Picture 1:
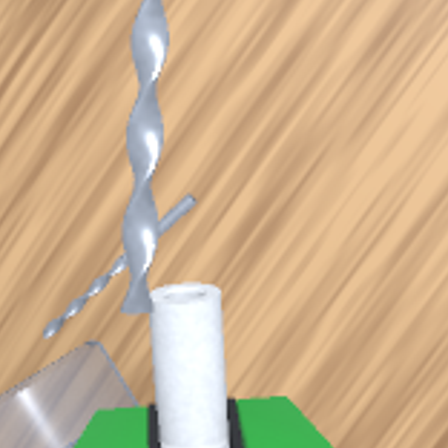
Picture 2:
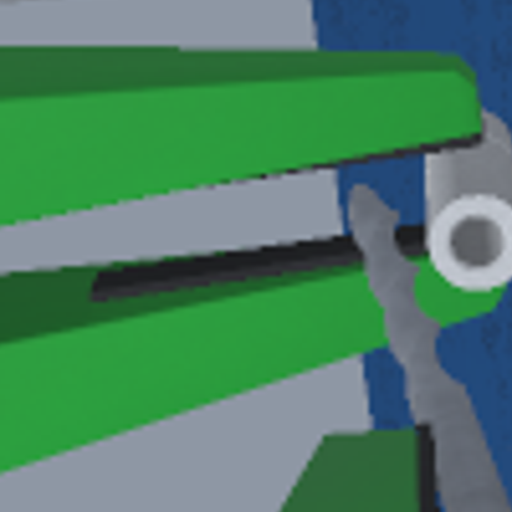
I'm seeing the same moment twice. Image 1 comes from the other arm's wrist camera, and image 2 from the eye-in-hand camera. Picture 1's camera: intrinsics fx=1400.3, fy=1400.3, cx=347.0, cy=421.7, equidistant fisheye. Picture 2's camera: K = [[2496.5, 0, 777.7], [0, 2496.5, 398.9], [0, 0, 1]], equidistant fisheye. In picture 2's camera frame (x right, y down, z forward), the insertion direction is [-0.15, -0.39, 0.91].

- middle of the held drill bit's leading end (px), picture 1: (137, 312)
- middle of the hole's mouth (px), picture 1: (184, 293)
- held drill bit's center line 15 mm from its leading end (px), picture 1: (143, 158)
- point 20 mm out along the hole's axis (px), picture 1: (172, 101)
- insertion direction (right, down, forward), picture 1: [0.03, 0.93, 0.37]
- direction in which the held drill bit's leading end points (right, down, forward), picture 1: [-0.06, 0.97, 0.24]
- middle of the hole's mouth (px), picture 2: (478, 243)
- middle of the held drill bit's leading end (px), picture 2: (368, 202)
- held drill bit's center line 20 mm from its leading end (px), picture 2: (409, 318)
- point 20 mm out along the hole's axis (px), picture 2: (488, 340)
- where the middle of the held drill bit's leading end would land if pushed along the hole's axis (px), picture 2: (368, 199)
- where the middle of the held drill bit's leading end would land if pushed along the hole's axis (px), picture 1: (137, 318)
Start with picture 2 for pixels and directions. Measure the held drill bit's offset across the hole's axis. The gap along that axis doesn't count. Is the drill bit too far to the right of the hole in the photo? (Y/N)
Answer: N
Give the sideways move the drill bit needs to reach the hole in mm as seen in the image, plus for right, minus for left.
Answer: +8.1 mm
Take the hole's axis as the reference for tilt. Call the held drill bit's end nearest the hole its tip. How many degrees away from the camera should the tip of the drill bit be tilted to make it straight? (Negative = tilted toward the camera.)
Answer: 5°
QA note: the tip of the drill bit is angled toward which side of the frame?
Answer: Left
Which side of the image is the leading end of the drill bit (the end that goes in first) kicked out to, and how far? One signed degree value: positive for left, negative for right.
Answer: 8°
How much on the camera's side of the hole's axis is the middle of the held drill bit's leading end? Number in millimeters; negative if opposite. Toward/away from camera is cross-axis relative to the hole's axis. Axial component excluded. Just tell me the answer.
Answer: +3.8
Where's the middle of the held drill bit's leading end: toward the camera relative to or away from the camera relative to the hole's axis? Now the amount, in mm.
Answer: toward, 3.8 mm
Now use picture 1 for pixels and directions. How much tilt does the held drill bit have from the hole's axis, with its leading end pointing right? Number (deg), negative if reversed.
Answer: -6
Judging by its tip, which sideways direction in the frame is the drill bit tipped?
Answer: Left
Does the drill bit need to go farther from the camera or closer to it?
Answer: Farther from the camera, by 7.6 mm.
